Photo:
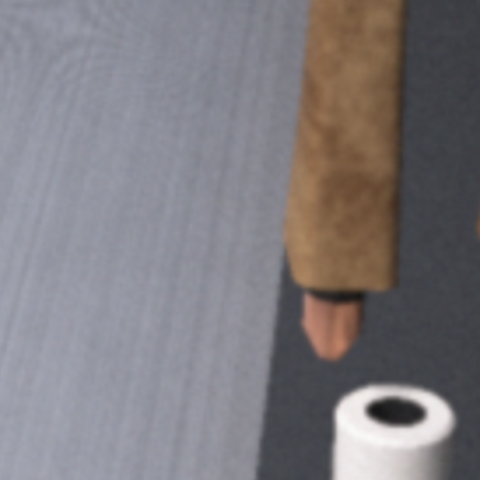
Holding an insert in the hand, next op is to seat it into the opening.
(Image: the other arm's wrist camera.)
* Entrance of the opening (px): (396, 411)
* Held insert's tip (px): (330, 352)
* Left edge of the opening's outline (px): (363, 409)
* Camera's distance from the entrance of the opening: 10.0 cm
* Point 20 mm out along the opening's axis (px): (408, 179)
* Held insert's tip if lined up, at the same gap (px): (397, 385)
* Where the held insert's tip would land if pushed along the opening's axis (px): (330, 377)
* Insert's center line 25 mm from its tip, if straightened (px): (335, 65)
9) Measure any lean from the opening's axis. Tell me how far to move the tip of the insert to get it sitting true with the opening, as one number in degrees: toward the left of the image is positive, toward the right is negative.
-3°
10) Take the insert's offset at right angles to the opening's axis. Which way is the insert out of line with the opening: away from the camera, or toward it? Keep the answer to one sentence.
It is out of line away from the camera.
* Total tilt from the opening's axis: 3°
